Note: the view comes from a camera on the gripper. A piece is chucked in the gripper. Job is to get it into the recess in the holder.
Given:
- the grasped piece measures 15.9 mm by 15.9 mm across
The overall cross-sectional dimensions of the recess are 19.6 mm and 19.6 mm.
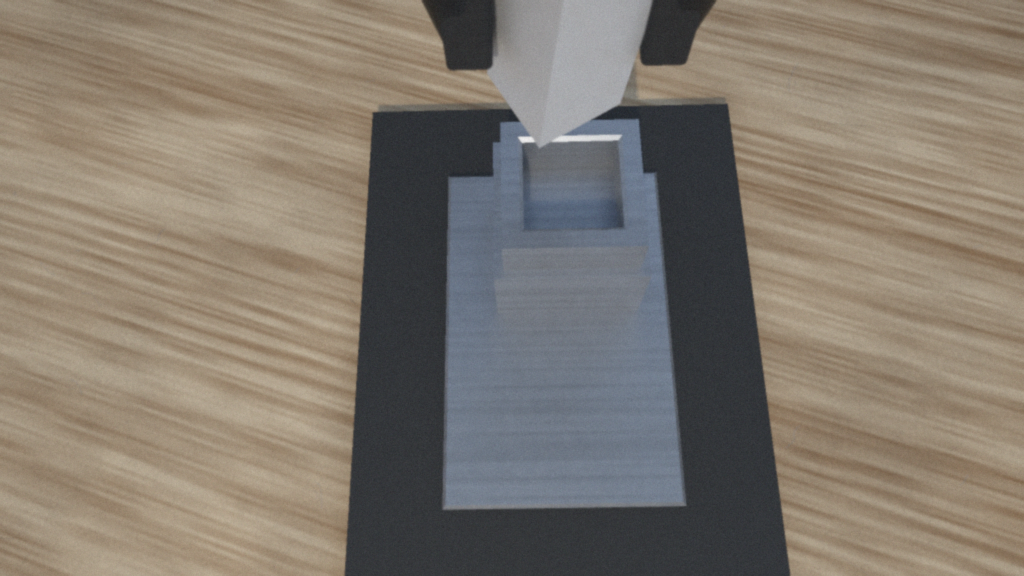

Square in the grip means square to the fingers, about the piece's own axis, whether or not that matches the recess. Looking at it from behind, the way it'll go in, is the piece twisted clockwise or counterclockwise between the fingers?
counterclockwise
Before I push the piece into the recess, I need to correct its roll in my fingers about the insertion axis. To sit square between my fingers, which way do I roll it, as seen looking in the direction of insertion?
Clockwise
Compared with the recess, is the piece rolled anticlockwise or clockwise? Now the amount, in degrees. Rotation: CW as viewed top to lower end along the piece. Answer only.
Anticlockwise, 32°
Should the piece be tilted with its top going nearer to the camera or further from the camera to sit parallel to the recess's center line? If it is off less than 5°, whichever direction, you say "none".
none
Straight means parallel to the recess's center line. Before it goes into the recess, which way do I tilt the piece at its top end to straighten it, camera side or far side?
Far side
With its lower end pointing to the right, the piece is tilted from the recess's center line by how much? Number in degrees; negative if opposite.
-4
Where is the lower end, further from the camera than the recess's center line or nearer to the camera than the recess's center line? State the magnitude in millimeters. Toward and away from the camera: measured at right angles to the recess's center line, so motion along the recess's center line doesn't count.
Further, 1.9 mm
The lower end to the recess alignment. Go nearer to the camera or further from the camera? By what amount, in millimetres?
Nearer, 1.9 mm
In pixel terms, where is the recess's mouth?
(572, 182)
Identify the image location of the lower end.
(553, 88)
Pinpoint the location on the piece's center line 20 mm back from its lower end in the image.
(567, 9)
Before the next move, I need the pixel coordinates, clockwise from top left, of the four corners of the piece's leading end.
(487, 74), (567, 32), (620, 103), (539, 148)
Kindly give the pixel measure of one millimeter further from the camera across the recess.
4.5
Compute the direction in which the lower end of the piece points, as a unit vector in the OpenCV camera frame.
[-0.04, 0.30, 0.95]
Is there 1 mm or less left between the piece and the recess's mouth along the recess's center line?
No
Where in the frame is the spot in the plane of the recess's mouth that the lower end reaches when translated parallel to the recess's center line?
(549, 172)
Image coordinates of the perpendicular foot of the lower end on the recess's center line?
(581, 100)
